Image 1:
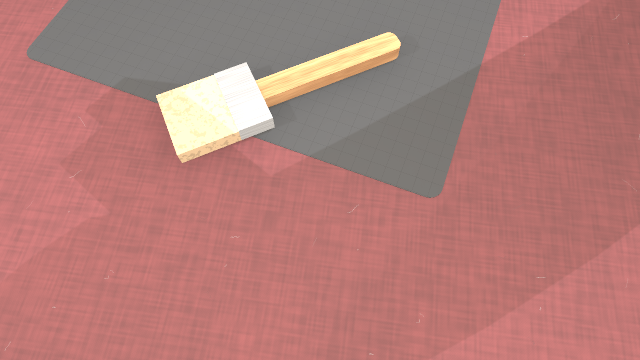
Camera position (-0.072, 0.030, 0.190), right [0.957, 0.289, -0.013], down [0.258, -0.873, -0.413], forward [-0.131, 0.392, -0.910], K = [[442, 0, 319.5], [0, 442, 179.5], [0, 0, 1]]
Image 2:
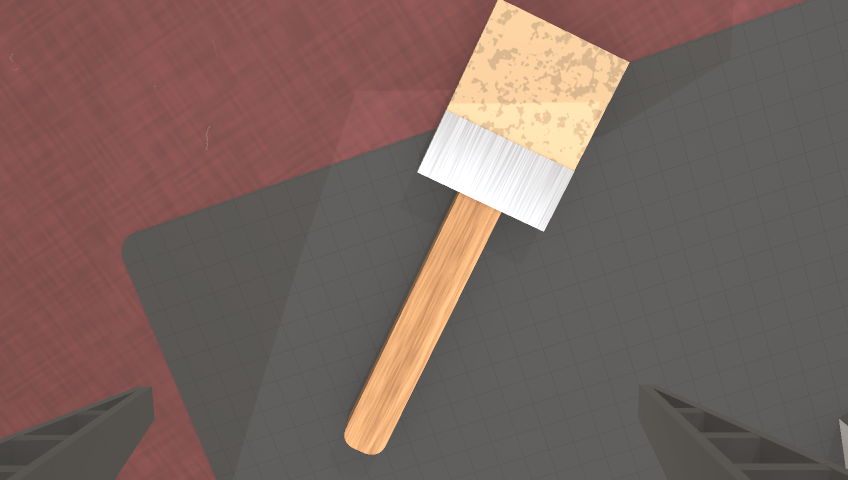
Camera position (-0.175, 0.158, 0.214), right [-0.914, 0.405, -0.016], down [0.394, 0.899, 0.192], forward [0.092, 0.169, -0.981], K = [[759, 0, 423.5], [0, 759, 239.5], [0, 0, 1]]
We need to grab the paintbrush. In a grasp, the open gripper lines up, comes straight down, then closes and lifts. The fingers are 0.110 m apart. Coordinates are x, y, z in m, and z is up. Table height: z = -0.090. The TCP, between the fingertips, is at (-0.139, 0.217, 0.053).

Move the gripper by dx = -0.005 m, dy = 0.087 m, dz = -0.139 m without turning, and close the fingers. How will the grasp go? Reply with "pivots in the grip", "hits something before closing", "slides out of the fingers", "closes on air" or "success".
hits something before closing

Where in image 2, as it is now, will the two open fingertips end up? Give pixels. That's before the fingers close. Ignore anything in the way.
(376, 442) and (635, 441)

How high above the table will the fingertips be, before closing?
0.003 m

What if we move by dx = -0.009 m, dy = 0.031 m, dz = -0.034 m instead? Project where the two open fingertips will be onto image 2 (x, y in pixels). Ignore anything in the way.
(278, 439) and (676, 438)
